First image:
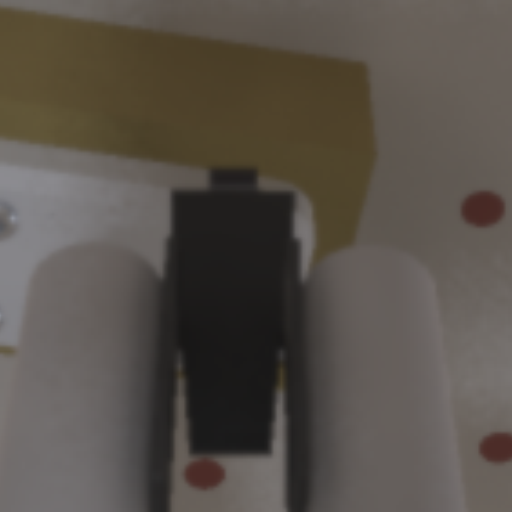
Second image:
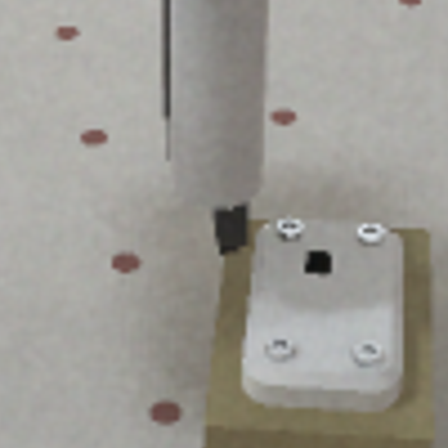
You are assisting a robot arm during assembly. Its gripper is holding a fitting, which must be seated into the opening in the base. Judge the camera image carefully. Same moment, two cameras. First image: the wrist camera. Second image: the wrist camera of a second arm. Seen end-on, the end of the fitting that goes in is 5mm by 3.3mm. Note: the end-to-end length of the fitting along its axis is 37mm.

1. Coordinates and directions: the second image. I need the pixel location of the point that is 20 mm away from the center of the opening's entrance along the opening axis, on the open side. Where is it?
[325, 163]

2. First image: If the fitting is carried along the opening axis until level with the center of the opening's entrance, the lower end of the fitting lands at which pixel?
[233, 175]

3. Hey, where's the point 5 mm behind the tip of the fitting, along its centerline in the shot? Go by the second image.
[229, 220]

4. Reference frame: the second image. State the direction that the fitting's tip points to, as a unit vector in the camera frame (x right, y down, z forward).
[-0.04, 0.82, 0.57]

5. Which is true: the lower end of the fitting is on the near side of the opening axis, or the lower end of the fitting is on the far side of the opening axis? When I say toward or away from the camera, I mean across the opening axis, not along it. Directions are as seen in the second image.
far side

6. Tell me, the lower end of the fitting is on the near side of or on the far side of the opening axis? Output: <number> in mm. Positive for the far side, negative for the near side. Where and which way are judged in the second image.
2.6

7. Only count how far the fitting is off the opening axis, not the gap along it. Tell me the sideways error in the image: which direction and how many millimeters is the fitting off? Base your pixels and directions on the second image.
Left, 14.6 mm

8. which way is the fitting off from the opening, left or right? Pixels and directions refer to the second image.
left

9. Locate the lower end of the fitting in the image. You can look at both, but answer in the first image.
[233, 179]

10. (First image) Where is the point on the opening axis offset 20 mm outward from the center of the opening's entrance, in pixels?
[182, 418]

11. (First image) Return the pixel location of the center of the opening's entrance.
[188, 282]

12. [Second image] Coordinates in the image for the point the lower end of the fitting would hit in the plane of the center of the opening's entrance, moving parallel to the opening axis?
[228, 248]

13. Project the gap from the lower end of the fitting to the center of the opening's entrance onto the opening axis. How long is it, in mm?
0.7 mm

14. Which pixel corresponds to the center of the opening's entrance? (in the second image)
[318, 262]

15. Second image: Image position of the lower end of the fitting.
[228, 244]

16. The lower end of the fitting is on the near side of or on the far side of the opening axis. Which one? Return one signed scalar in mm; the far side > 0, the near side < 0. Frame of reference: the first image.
-14.1

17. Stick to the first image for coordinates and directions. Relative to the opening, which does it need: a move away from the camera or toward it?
away
